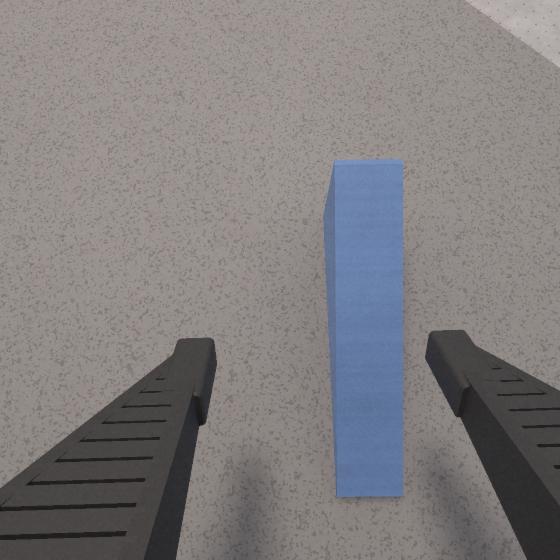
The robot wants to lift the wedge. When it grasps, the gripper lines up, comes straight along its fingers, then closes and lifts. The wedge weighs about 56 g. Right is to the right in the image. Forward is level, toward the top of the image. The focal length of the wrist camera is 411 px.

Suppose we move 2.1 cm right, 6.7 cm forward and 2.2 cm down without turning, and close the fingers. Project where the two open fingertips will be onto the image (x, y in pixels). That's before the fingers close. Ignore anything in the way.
[292, 172] and [443, 167]

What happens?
It's held firmly, and lifts cleanly.

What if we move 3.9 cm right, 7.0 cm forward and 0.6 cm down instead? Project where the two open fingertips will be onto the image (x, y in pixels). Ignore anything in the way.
[350, 135] and [518, 130]

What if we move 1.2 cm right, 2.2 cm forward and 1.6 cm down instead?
[266, 288] and [440, 283]

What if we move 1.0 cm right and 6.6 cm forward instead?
[258, 135] and [435, 129]

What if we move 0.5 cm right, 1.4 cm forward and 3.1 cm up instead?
[218, 257] and [495, 249]

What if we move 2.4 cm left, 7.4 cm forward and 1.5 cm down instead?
[164, 142] and [320, 137]

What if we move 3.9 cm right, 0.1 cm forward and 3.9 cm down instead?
[346, 364] and [502, 359]
